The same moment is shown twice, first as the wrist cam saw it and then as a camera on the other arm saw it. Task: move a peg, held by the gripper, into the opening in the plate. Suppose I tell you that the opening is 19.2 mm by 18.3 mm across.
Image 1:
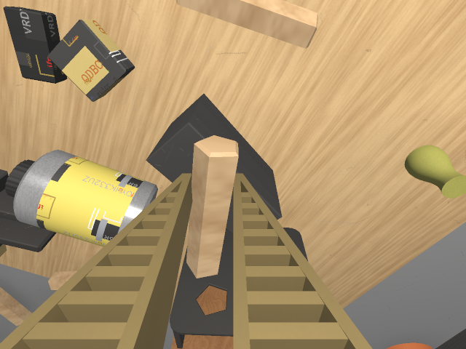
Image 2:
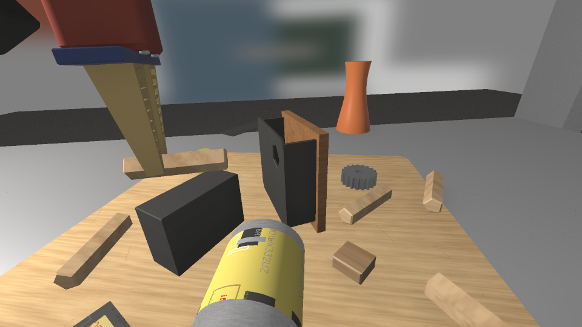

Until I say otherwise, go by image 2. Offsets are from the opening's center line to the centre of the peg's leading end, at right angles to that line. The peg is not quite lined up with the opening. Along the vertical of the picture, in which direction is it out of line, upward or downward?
Upward

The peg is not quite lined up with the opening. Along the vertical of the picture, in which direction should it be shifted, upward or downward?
Downward

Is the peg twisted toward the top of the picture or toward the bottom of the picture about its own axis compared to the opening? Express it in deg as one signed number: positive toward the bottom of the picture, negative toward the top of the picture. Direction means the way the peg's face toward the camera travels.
-2

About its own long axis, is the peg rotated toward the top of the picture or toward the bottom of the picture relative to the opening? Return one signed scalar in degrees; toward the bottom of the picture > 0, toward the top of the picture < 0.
-2

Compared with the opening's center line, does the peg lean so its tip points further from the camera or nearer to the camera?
Nearer

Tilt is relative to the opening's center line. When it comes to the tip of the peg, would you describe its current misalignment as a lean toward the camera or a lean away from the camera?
Toward

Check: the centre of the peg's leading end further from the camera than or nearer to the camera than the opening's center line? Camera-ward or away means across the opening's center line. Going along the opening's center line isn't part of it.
Nearer

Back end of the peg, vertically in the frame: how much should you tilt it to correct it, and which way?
3°, down

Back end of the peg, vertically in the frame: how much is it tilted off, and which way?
3°, up
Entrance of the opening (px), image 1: (212, 298)
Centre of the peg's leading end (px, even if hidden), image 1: (203, 265)
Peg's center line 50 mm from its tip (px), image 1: (214, 182)
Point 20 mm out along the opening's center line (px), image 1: (210, 277)
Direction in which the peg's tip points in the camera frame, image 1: [-0.14, 0.83, 0.54]
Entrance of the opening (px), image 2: (275, 155)
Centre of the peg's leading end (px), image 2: (226, 157)
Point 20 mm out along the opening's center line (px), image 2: (250, 159)
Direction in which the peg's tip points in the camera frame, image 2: [0.98, -0.11, 0.16]
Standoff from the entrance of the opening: 38 mm
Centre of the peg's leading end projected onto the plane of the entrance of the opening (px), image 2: (275, 150)
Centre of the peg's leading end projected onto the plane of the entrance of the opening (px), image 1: (208, 307)
